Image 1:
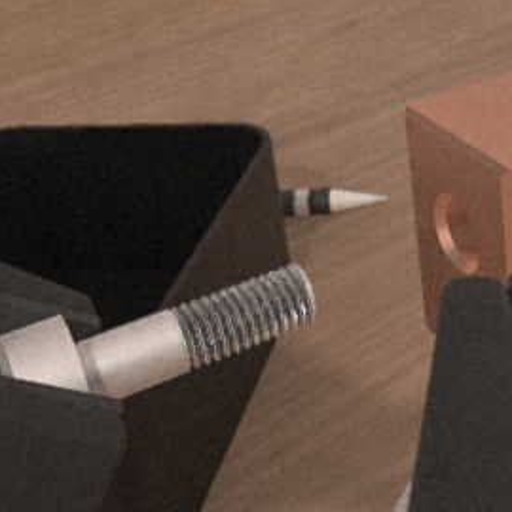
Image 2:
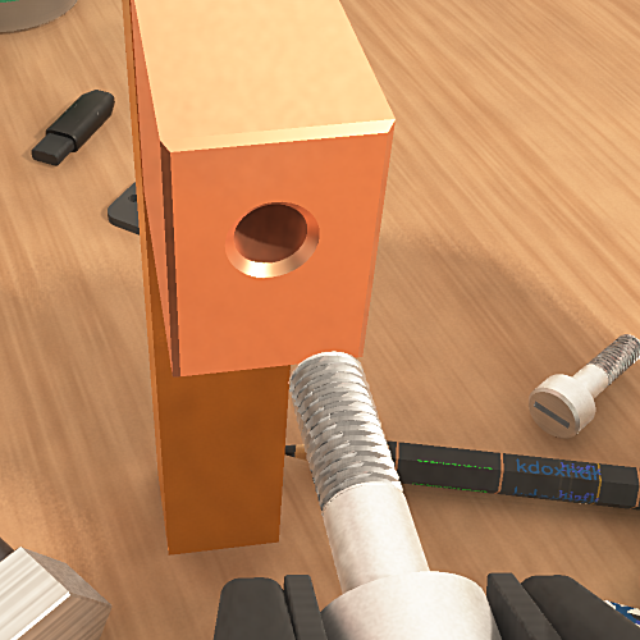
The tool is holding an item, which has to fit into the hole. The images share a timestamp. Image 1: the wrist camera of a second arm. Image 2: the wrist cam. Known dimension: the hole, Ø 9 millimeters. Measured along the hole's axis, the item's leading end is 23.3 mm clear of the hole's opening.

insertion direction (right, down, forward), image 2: [-0.13, -0.71, 0.69]
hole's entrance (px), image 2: [272, 240]
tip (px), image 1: [304, 292]
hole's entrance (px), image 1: [455, 233]
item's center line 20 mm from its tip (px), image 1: [152, 350]
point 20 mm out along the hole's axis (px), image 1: [324, 283]
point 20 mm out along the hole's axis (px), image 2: [305, 359]
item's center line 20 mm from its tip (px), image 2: [372, 536]
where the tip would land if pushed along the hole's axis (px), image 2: [283, 235]
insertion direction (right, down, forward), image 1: [0.87, -0.25, 0.43]
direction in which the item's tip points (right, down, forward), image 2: [-0.13, -0.71, 0.69]
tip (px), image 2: [324, 376]
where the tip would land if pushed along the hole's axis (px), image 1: [460, 233]
